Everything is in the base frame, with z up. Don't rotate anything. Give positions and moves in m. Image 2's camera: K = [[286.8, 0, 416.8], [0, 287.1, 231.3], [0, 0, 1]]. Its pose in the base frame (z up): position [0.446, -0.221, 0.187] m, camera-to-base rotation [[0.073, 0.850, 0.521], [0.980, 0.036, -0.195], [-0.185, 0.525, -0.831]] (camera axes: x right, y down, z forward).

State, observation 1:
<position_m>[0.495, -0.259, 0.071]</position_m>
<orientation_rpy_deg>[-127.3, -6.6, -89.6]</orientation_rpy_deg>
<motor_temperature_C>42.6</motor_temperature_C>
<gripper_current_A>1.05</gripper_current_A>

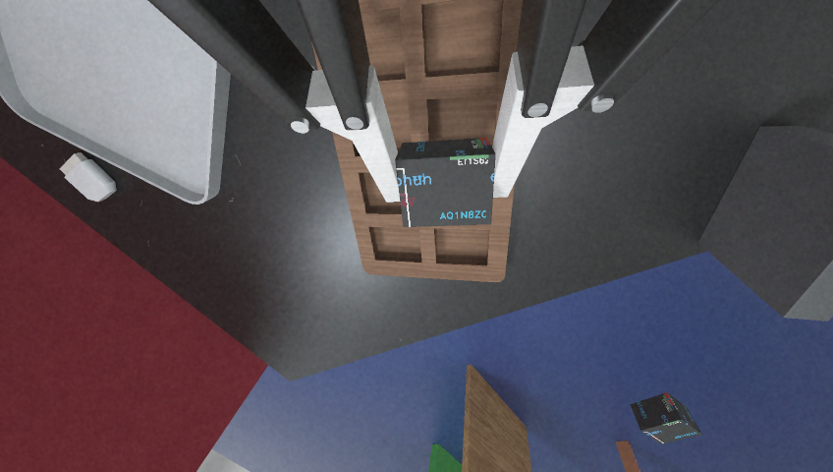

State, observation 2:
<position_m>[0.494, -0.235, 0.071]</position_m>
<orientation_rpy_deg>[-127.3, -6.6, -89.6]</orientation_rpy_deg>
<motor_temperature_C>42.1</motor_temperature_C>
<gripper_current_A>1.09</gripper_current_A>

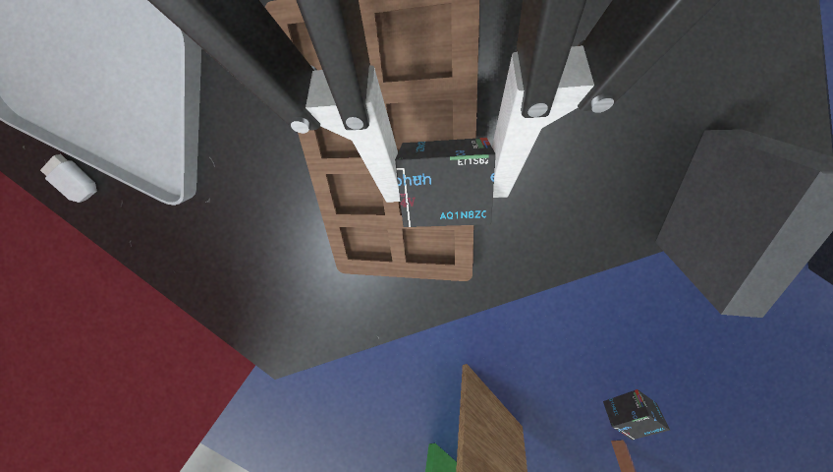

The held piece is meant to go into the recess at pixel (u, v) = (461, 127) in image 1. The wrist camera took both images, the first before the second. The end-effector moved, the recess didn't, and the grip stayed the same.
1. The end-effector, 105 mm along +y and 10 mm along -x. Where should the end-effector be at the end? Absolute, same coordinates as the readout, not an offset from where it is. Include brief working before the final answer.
Now at [0.494, -0.235, 0.071]
Move by [-0.010, 0.105, 0.000]
x: 0.494 - 0.010 = 0.484
y: -0.235 + 0.105 = -0.130
z: 0.071 + 0.000 = 0.071
Answer: [0.484, -0.130, 0.071]

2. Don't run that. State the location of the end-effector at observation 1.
[0.495, -0.259, 0.071]
